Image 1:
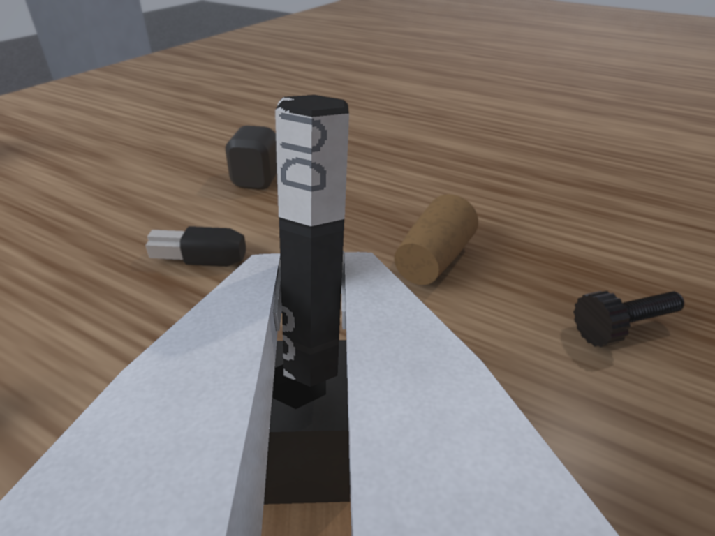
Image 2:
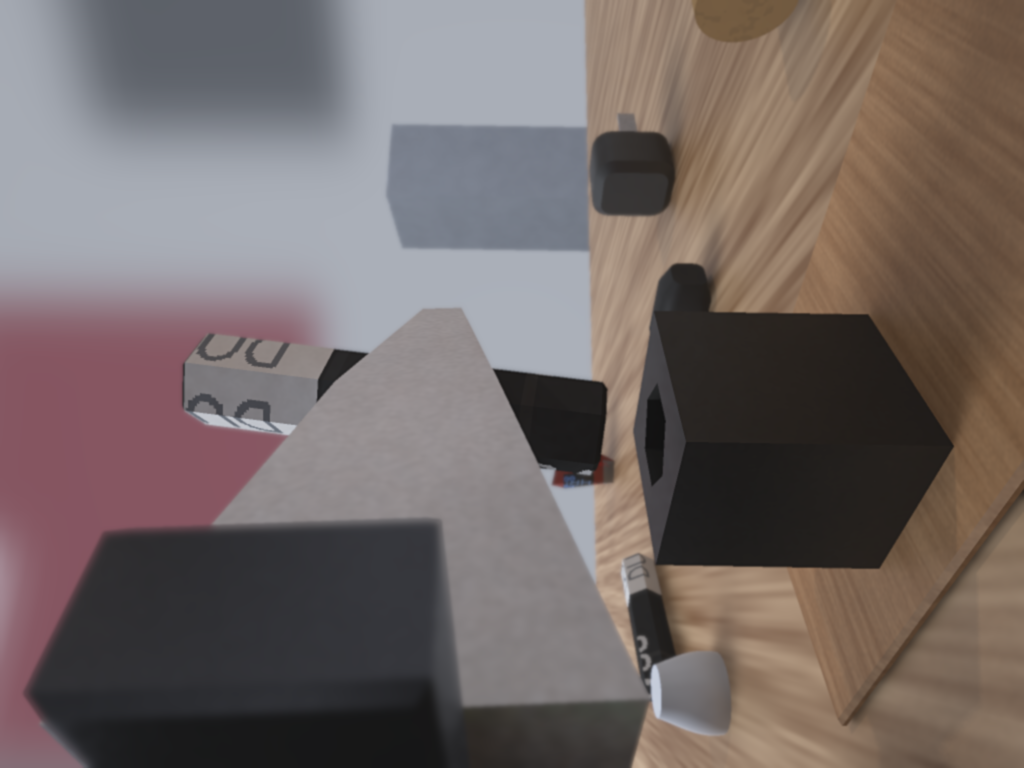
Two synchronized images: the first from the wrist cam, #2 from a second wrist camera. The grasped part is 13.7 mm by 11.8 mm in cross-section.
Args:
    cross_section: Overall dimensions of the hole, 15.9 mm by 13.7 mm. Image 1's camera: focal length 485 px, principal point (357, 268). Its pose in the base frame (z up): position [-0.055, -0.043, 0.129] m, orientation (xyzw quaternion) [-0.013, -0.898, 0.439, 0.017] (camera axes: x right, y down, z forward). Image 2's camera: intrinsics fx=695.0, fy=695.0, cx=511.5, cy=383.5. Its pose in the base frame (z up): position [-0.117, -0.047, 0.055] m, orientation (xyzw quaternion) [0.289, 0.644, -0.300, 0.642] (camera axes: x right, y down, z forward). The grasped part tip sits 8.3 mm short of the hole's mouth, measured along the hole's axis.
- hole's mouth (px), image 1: (297, 381)
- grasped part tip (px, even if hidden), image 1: (311, 367)
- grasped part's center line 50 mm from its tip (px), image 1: (312, 152)
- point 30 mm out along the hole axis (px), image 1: (289, 287)
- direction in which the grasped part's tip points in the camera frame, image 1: [-0.05, 0.86, 0.51]
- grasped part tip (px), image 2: (602, 429)
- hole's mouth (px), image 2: (654, 435)
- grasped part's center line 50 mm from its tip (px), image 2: (258, 385)
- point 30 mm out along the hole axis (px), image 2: (450, 432)
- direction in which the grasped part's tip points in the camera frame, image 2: [0.99, 0.12, -0.07]
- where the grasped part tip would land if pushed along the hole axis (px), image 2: (661, 430)
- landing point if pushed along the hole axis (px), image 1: (312, 390)
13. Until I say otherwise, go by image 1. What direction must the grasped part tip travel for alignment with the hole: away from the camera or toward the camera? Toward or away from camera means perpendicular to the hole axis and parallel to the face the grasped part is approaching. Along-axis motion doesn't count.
away
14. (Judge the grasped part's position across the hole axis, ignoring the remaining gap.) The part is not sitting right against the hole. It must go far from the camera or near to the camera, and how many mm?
Far from the camera, by 3.1 mm.
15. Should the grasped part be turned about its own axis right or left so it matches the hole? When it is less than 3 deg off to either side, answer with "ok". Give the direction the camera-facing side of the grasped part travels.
ok
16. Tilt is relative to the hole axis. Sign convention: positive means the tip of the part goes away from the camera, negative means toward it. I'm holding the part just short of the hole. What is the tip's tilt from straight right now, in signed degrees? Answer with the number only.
-6.6
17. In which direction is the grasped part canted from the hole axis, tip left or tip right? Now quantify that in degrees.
left, 2.9 deg
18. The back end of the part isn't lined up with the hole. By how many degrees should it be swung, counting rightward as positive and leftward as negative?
-2.9°
